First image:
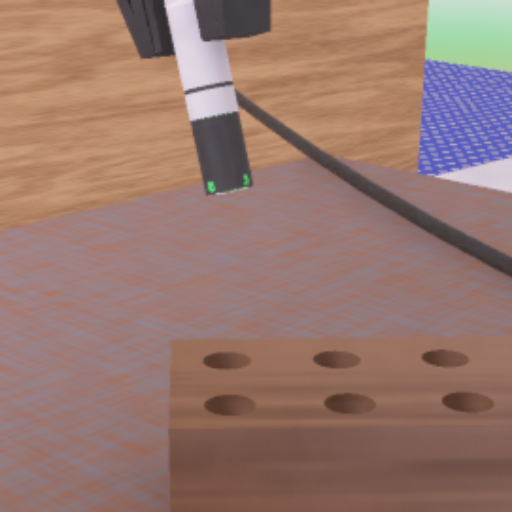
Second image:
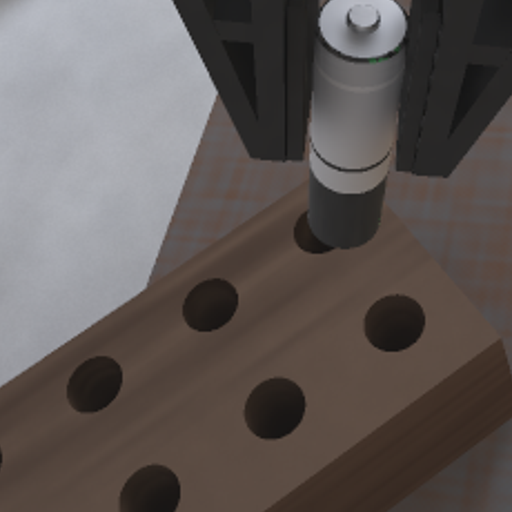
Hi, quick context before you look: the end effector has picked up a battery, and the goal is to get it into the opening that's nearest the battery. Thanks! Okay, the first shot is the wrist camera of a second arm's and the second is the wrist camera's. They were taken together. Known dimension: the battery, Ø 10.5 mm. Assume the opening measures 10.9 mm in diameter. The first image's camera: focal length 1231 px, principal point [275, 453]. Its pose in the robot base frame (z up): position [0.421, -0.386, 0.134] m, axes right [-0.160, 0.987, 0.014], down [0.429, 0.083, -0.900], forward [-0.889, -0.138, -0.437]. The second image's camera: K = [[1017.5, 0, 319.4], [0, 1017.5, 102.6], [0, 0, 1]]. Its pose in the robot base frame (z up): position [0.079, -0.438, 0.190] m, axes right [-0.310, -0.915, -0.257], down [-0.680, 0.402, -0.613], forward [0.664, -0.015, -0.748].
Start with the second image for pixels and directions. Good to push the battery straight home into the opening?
Not yet. Swing the battery's tail end 14 degrees to the left and 10 degrees further from the camera, pivoting on its lower end. Shift the battery 2.2 mm further from the camera. Then slide it straight in.

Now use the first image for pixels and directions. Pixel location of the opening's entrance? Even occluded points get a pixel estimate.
[226, 360]

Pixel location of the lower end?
[230, 191]

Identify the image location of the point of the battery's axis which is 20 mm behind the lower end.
[210, 96]

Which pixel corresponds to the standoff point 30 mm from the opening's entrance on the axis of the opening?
[226, 230]

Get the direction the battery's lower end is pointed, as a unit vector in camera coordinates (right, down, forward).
[0.20, 0.95, 0.24]

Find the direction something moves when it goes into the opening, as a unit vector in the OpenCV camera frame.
[-0.01, 0.90, 0.44]

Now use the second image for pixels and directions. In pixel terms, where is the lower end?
[343, 217]

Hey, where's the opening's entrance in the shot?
[394, 322]

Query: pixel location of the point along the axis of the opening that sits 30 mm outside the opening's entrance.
[354, 233]

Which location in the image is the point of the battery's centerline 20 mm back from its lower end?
[351, 142]

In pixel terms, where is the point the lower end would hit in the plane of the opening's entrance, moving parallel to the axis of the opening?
[396, 334]

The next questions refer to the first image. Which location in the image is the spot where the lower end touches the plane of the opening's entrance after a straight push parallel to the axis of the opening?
[230, 357]
